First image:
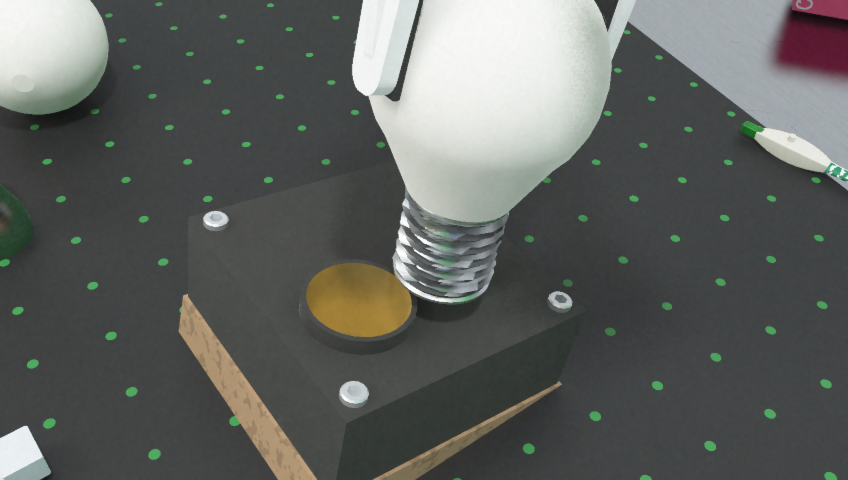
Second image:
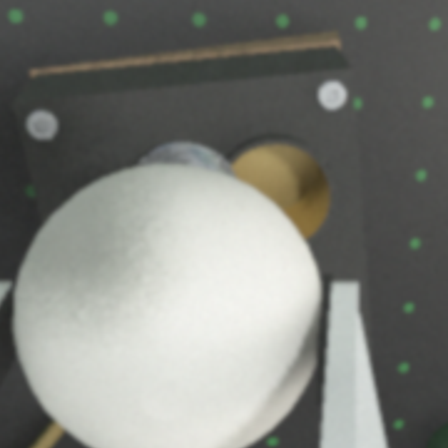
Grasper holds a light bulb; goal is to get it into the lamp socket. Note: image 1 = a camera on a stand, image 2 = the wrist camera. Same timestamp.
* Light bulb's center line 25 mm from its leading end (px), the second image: [181, 237]
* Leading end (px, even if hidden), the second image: [185, 192]
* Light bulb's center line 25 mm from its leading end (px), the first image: [459, 193]

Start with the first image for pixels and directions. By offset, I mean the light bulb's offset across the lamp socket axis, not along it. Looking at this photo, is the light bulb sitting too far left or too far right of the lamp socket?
It's sitting too far right.
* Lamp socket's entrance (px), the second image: [276, 197]

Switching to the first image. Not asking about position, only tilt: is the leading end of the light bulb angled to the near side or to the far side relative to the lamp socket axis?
Near side

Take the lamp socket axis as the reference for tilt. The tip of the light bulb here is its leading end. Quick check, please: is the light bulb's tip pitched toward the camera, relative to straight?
Yes
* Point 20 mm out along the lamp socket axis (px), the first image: [370, 236]
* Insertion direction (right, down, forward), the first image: [-0.17, 0.76, 0.62]
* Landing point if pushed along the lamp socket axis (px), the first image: [437, 286]
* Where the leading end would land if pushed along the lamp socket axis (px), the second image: [185, 186]

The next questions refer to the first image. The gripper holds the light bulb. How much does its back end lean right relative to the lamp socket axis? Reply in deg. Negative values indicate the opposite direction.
-1
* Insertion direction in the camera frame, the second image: [-0.16, -0.43, 0.89]
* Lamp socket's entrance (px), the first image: [359, 298]

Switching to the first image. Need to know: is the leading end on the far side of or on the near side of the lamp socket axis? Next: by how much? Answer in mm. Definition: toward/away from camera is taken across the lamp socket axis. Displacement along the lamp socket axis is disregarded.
Far side, 10.5 mm

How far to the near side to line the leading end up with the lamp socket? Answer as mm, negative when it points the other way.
+10.5
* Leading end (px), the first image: [441, 273]

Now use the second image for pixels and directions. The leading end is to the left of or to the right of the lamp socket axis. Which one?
Left
